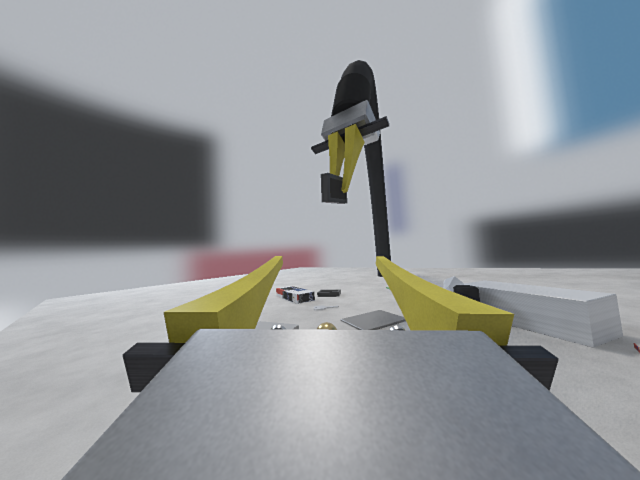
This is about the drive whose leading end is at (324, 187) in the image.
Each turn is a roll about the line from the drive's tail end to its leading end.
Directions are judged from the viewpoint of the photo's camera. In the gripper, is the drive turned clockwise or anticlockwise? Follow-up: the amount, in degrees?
6 deg clockwise
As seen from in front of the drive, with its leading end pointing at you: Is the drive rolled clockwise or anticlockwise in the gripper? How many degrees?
6 deg clockwise
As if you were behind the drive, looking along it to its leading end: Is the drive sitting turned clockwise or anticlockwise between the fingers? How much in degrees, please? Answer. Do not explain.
6 deg anticlockwise
